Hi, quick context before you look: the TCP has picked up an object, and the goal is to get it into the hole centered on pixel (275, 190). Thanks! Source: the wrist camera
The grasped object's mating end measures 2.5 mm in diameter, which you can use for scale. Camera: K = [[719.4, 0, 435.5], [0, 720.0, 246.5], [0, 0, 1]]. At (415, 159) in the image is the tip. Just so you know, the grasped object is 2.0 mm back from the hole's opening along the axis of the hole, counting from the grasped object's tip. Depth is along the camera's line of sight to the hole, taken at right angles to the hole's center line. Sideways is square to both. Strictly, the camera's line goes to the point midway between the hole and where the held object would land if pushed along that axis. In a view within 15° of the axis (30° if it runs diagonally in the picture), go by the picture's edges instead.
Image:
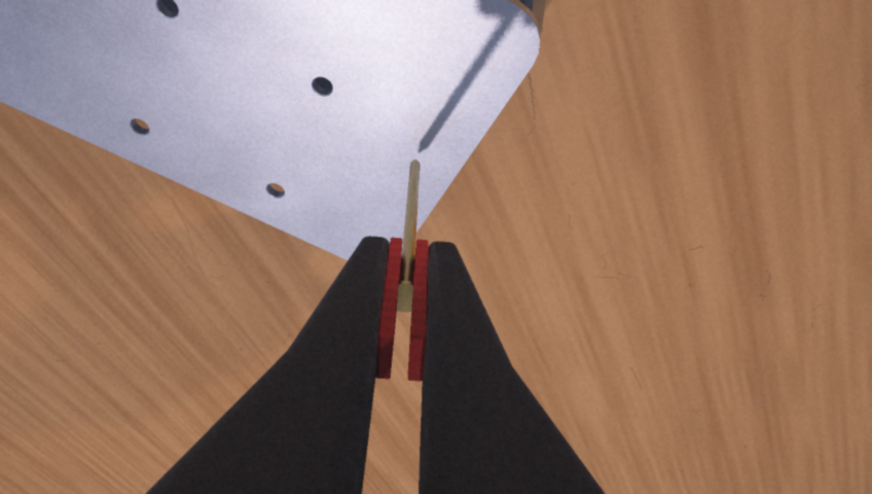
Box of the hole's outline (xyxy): [266, 184, 284, 197]
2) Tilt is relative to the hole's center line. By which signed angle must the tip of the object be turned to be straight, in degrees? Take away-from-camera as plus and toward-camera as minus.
-20°
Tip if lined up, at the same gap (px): (273, 195)
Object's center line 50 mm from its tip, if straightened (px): (371, 308)
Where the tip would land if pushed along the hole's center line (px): (416, 155)
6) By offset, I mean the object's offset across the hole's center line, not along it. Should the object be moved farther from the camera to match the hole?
Yes
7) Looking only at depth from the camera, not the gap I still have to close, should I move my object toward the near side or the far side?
Toward the far side.
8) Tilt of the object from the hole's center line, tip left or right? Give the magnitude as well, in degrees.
Left, 1 deg
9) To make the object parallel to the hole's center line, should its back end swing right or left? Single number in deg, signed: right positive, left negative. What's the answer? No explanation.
-1
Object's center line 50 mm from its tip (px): (408, 247)
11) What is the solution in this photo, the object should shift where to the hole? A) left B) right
A
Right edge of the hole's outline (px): (283, 194)
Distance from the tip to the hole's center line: 43.4 mm
